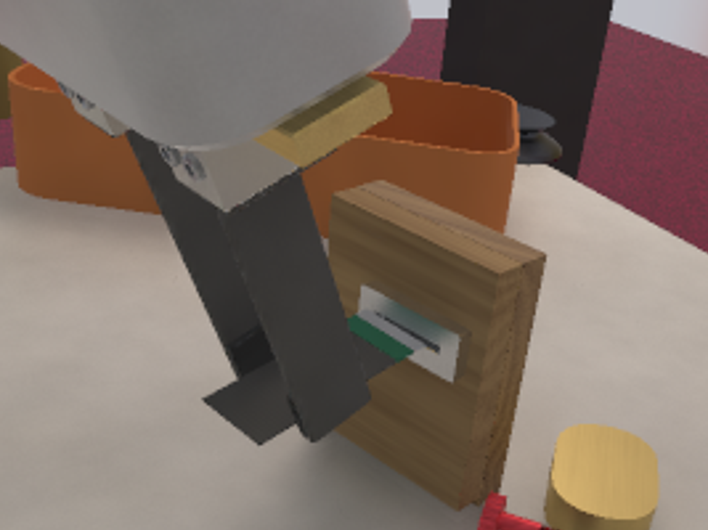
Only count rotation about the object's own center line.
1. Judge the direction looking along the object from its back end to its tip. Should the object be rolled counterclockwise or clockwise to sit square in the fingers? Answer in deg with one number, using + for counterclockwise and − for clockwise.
1
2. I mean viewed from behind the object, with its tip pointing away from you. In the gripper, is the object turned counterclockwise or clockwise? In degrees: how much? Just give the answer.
Clockwise, 1°
